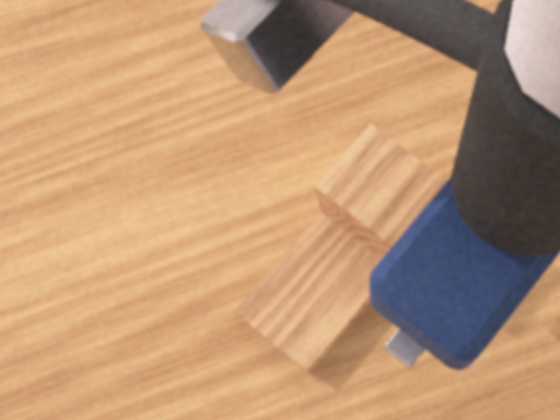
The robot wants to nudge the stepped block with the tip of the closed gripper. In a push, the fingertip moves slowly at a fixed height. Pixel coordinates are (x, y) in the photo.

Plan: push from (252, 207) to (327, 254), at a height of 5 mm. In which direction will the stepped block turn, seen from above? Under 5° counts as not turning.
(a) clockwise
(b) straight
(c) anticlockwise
c
